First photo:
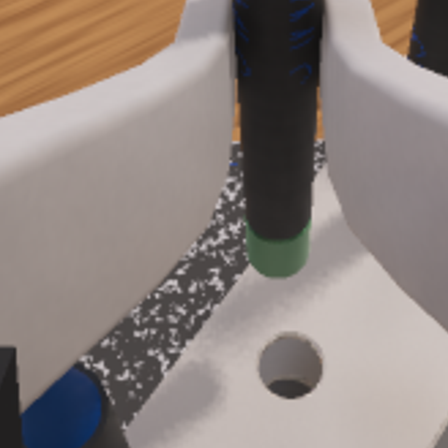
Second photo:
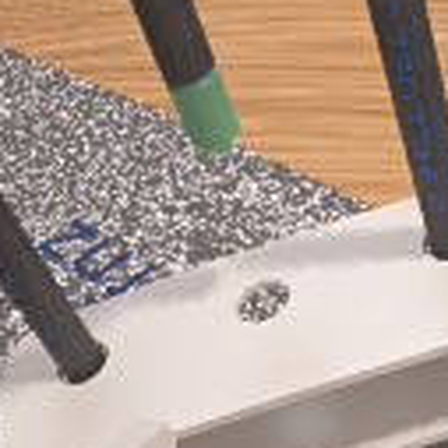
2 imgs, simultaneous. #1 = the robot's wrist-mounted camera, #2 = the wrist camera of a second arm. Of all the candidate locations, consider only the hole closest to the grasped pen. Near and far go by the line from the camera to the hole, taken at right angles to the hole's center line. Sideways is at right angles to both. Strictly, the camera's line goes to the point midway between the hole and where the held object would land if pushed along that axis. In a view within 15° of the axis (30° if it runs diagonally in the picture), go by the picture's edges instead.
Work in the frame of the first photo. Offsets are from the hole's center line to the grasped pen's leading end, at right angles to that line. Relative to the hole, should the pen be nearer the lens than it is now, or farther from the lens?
Nearer
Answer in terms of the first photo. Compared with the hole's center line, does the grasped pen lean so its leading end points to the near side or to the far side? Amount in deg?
0.0 deg
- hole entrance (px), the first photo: [290, 365]
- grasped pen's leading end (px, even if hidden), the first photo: [278, 252]
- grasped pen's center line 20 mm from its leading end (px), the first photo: [278, 175]
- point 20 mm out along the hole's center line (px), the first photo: [292, 312]
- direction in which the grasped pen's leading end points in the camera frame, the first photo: [0.00, 0.57, 0.82]
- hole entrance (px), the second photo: [261, 300]
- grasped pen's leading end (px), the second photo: [218, 140]
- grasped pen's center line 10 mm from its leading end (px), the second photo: [194, 81]
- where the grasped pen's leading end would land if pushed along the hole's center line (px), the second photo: [276, 277]
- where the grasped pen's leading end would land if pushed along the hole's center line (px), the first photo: [278, 331]
